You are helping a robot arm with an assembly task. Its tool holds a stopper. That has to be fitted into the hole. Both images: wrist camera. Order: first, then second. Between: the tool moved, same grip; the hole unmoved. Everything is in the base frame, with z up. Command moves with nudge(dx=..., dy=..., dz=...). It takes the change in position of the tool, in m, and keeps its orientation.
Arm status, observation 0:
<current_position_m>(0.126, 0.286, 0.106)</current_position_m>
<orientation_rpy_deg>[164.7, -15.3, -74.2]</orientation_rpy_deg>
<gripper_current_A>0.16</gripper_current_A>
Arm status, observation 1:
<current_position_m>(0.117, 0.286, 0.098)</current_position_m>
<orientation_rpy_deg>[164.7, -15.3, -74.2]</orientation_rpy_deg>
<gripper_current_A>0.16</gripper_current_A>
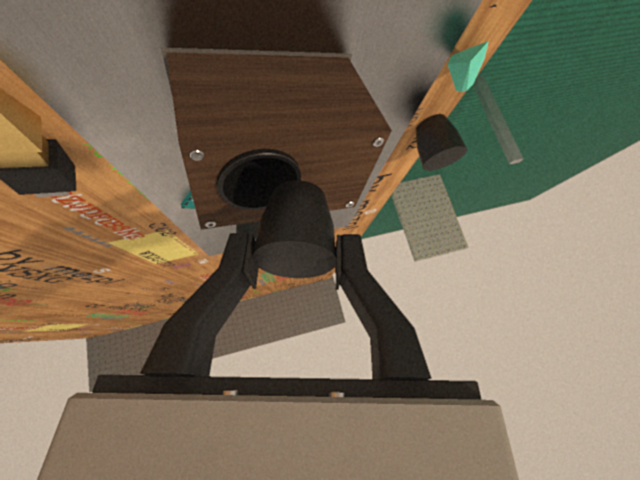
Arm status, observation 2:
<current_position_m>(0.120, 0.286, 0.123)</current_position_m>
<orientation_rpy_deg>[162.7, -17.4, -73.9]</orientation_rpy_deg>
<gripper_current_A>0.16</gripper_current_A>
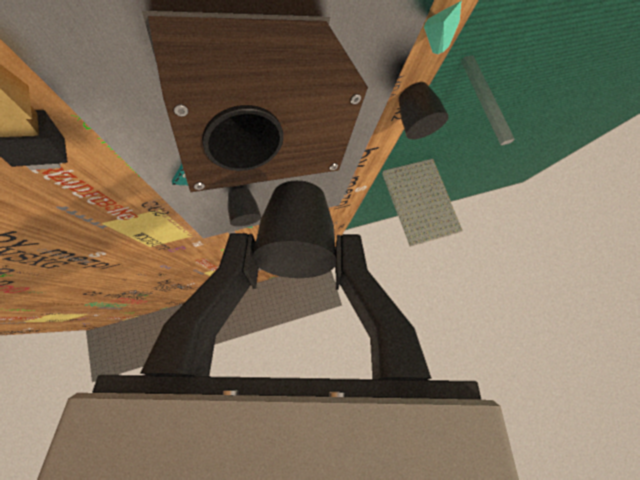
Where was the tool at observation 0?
(0.126, 0.286, 0.106)
